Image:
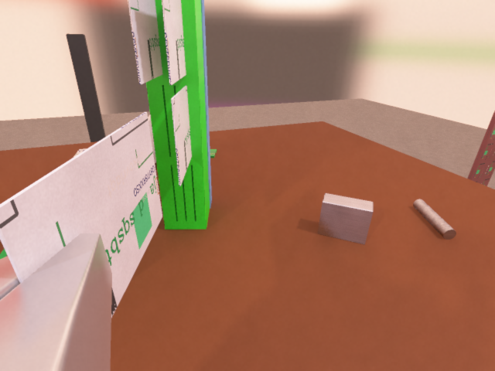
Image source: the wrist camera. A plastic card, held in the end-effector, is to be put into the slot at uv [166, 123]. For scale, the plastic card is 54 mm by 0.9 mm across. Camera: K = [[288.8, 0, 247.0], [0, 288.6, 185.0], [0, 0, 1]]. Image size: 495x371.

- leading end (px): (154, 168)
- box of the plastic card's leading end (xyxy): [145, 115, 162, 213]
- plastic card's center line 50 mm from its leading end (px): (110, 226)
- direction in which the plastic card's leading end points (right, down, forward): [0.00, -0.43, 0.90]
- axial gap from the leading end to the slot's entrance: 87 mm
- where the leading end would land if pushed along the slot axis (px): (183, 122)
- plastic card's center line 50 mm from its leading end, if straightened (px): (116, 228)
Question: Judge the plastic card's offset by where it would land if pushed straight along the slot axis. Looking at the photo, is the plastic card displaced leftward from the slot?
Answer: No
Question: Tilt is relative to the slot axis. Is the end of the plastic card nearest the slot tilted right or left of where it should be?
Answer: right
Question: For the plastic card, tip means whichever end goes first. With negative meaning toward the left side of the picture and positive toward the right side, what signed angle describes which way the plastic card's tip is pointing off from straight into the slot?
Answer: +2°
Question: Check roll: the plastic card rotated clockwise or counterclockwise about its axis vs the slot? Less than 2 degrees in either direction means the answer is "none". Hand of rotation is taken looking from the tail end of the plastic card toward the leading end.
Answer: none
